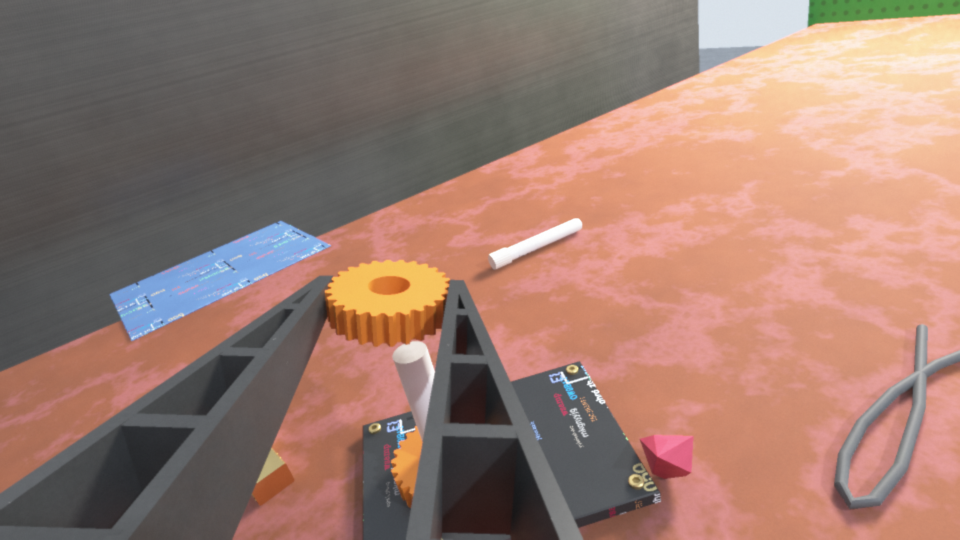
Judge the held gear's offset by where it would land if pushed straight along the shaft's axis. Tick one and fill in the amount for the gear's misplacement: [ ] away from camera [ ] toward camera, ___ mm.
Away from camera, 4.2 mm
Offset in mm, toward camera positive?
-4.2 mm
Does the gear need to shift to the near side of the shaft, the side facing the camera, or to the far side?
near
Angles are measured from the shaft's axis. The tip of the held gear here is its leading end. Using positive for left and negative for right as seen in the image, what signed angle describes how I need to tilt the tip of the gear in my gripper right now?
-13.9°
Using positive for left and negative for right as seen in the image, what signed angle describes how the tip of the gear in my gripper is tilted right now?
13.9°
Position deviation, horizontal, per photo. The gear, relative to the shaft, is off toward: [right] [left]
Left
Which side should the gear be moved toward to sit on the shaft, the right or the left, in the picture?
right
